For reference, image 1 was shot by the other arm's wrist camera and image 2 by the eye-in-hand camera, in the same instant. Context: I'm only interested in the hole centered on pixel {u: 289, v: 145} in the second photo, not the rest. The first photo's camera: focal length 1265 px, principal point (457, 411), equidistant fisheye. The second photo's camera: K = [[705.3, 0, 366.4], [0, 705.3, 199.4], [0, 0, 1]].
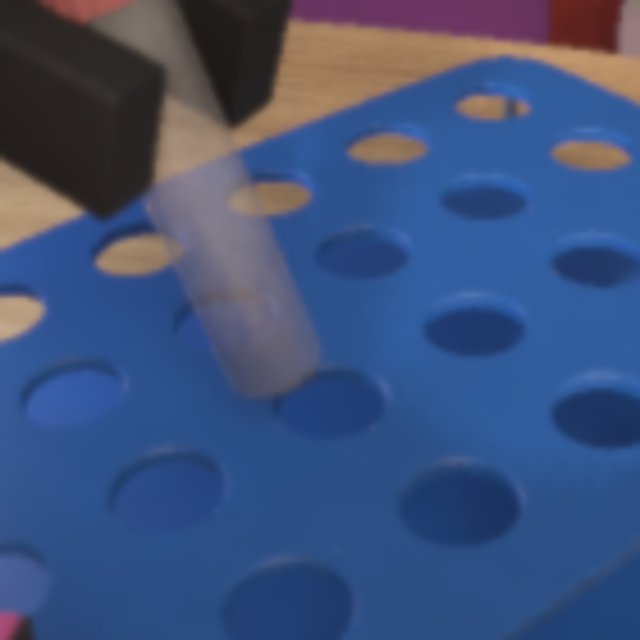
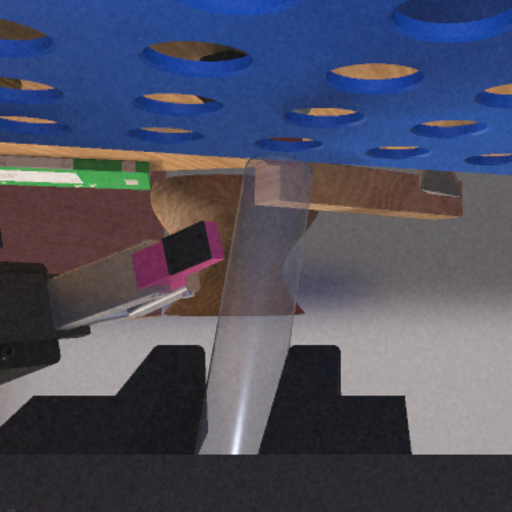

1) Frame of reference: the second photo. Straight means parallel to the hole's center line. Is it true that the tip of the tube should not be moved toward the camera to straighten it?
No
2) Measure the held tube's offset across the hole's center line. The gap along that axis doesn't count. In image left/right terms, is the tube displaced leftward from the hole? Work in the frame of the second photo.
Yes
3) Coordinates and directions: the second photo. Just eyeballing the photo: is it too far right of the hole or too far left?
It's too far left.
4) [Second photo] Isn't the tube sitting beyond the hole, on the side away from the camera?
No
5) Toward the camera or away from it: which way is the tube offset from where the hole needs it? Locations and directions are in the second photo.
Toward
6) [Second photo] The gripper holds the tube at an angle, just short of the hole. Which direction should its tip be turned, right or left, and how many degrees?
Left, 7 degrees
